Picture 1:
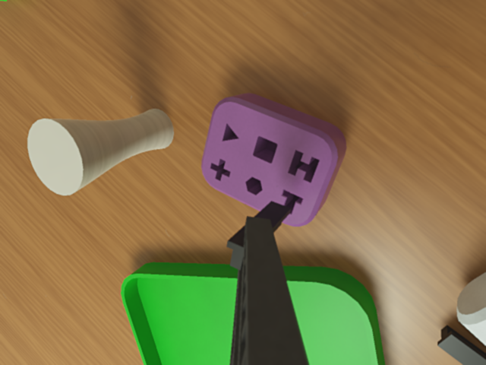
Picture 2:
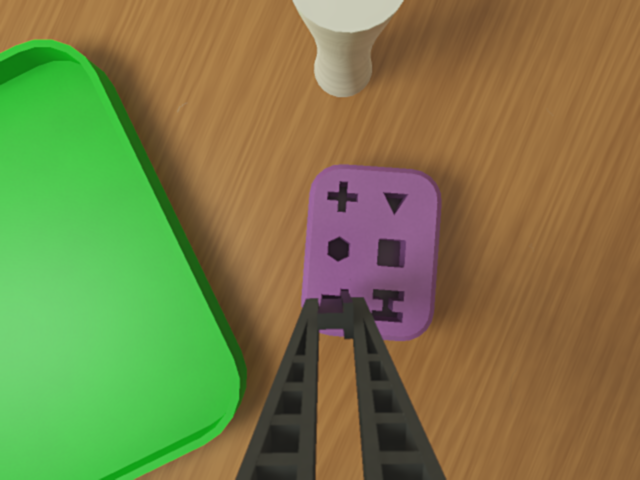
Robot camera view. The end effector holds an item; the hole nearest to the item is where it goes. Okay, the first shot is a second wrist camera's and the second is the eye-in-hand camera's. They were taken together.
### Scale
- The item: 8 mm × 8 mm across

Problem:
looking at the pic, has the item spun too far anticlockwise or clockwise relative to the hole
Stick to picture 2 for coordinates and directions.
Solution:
anticlockwise
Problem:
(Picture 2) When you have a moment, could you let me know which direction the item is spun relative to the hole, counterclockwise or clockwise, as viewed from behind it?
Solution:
Counterclockwise
